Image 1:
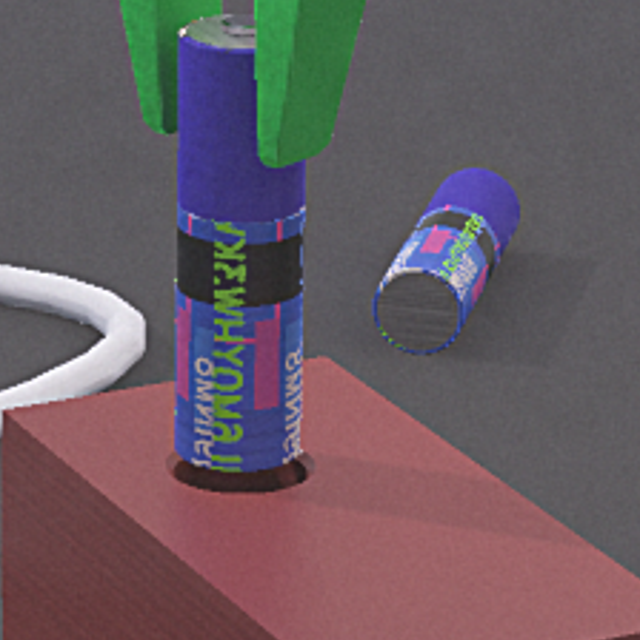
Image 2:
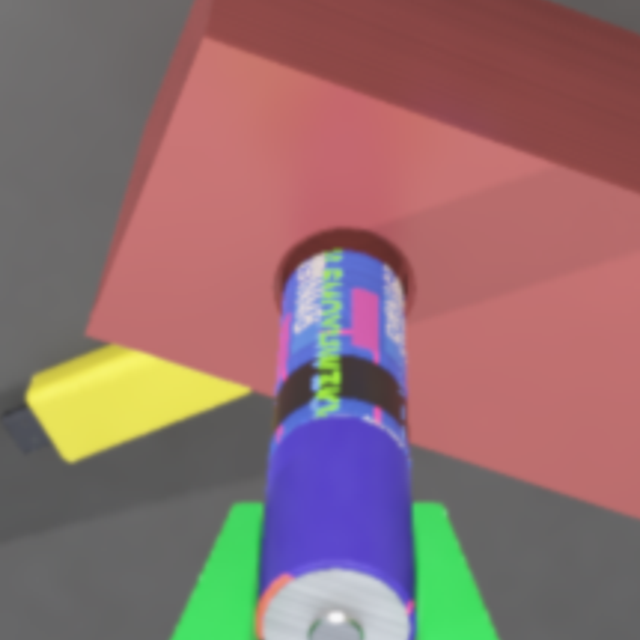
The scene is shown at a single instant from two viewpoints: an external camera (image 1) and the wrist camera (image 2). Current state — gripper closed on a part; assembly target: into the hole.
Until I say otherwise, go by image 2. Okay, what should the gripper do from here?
It's lined up and straight, so slide it straight in.
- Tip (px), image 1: (237, 450)
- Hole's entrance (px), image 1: (240, 465)
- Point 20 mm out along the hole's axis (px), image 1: (243, 301)
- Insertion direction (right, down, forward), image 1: [-0.03, 0.94, 0.35]
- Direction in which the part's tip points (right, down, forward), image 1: [-0.03, 0.94, 0.35]
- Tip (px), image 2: (343, 301)
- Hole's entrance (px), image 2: (344, 288)
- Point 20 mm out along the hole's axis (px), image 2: (342, 394)
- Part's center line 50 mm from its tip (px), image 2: (336, 628)
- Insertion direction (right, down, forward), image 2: [0.00, -0.34, 0.94]
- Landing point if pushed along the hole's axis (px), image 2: (343, 292)
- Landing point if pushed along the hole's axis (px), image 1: (237, 466)
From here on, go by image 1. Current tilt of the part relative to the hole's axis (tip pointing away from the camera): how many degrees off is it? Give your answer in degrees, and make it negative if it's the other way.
0
